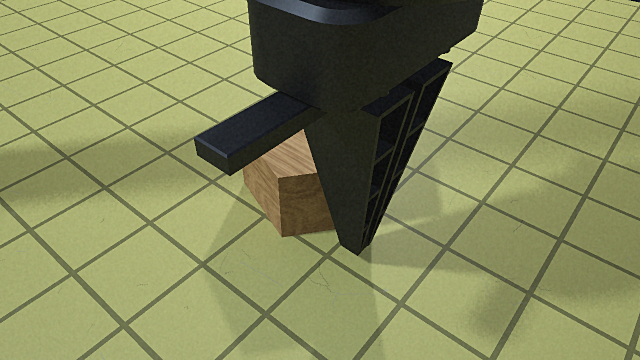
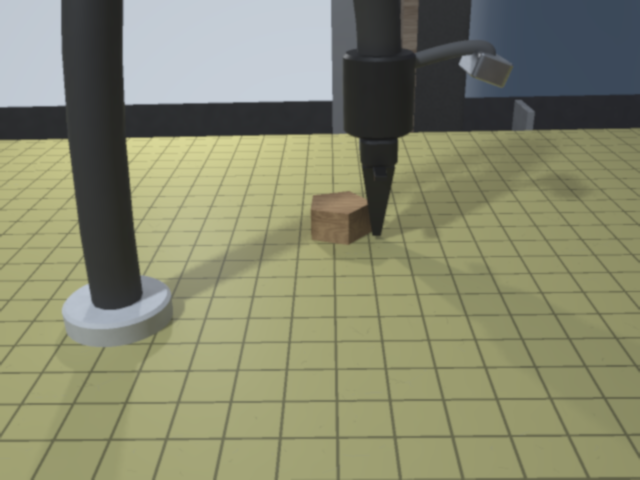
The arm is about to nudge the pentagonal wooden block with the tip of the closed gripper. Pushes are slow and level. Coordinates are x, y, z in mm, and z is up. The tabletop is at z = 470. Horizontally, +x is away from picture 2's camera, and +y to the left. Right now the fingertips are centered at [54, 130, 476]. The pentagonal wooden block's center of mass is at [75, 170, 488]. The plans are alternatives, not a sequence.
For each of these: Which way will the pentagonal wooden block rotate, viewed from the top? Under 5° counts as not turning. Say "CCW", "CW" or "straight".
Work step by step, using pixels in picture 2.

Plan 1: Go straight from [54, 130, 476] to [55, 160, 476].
Center of mass: [338, 217]
Path: [376, 234] to [348, 234]
Looking along the push, its line passes 20 mm left of the center of mass.
Pushing on the left turns it clockwise.
Answer: CW

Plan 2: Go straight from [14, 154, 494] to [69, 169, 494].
Center of mass: [338, 217]
Path: [356, 234] to [339, 213]
The line of the push goes through the center of mass.
That leaves almost no lever to turn it.
Answer: straight

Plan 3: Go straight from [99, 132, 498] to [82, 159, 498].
Center of mass: [338, 217]
Path: [372, 199] to [348, 205]
The line of the push goes through the center of mass.
That leaves almost no lever to turn it.
Answer: straight

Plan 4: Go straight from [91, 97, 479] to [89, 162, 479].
Center of mass: [338, 217]
Path: [403, 217] to [345, 219]
Looking along the push, its line passes 14 mm right of the center of mass.
Pushing on the right turns it counterclockwise.
Answer: CCW

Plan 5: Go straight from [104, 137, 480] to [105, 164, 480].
Center of mass: [338, 217]
Path: [367, 213] to [343, 213]
Looking along the push, its line passes 30 mm right of the center of mass.
Pushing on the right turns it counterclockwise.
Answer: CCW

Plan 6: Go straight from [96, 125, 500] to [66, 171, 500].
Center of mass: [338, 217]
Path: [378, 198] to [337, 209]
Looking along the push, its line passes 7 mm left of the center of mass.
Pushing on the left turns it clockwise.
Answer: CW

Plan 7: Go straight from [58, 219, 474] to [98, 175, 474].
Center of mass: [338, 217]
Path: [293, 235] to [334, 220]
Looking along the push, its line passes 20 mm left of the center of mass.
Pushing on the left turns it clockwise.
Answer: CW

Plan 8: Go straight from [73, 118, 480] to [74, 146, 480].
Center of mass: [338, 217]
Path: [386, 223] to [360, 223]
The line of the push goes through the center of mass.
That leaves almost no lever to turn it.
Answer: straight
